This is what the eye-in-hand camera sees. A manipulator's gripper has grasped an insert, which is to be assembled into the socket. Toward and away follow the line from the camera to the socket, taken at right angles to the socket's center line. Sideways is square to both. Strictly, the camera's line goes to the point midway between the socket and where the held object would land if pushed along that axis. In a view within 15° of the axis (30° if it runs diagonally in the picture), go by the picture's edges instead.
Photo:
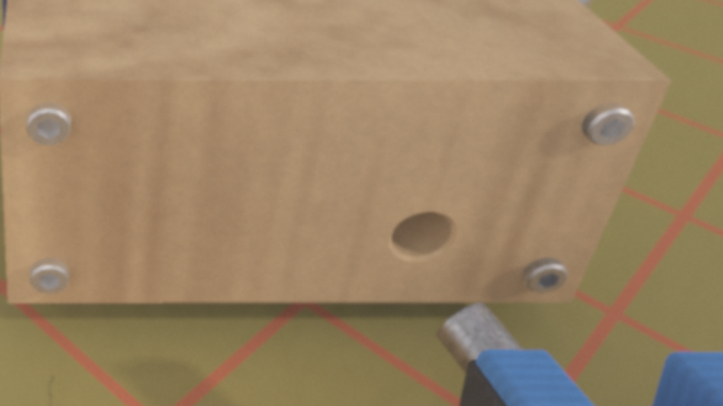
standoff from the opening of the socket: 15.1 mm
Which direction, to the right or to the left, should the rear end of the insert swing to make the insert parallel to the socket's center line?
left
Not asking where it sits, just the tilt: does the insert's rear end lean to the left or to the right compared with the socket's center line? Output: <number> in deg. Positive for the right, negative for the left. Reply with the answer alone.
13
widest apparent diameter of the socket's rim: 62 px
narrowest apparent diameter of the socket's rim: 42 px
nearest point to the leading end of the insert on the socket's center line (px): x=473, y=333
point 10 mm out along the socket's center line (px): x=455, y=298
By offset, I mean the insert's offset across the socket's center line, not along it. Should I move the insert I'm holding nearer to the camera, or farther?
I should move it farther.
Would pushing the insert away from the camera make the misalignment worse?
No
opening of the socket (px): x=422, y=237
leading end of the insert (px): x=460, y=320
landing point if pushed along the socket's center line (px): x=410, y=224
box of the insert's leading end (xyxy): [435, 302, 484, 337]
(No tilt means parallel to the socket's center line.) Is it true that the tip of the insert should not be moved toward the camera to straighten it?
Yes
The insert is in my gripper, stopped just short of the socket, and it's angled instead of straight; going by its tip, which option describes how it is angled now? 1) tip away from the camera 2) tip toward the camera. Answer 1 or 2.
2
